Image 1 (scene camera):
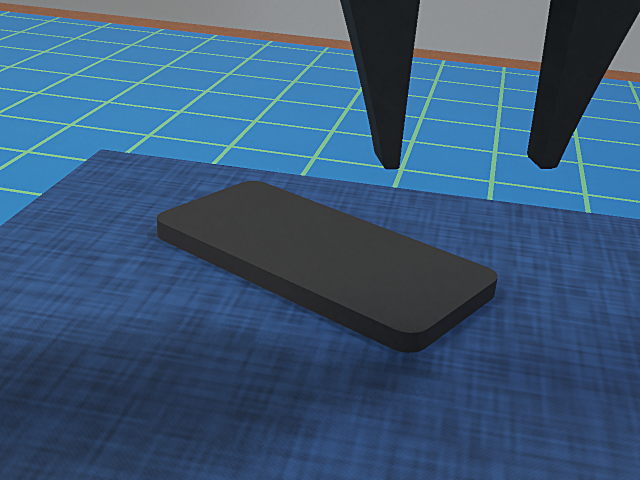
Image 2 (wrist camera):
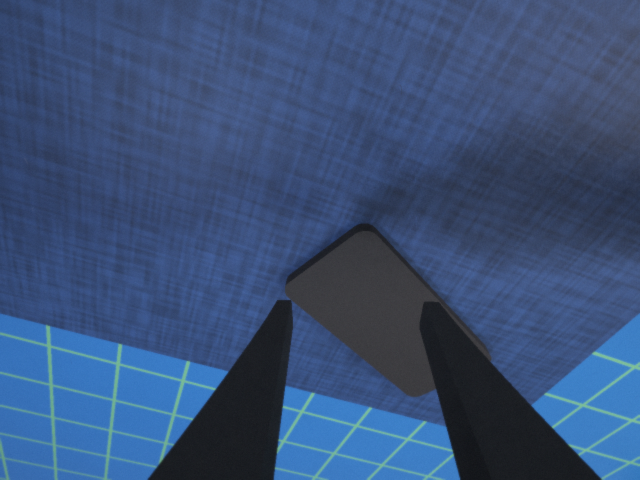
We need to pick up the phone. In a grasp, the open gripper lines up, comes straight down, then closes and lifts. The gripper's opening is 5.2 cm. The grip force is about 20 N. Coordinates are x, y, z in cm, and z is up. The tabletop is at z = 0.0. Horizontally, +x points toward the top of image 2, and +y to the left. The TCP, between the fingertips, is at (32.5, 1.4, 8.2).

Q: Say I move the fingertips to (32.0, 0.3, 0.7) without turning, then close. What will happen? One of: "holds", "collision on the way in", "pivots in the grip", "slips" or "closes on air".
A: slips

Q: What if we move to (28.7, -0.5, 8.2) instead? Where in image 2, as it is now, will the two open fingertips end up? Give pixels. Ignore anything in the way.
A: (336, 373) and (449, 375)

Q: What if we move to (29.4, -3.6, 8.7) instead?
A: (409, 376) and (531, 378)

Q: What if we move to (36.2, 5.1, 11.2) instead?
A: (143, 285) and (330, 287)

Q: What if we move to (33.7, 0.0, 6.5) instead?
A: (328, 264) and (450, 265)

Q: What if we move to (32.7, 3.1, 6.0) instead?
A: (260, 274) and (374, 276)

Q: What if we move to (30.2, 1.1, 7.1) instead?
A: (304, 333) and (416, 335)

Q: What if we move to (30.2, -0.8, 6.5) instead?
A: (344, 325) and (453, 326)

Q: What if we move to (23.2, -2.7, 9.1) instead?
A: (376, 458) and (477, 460)
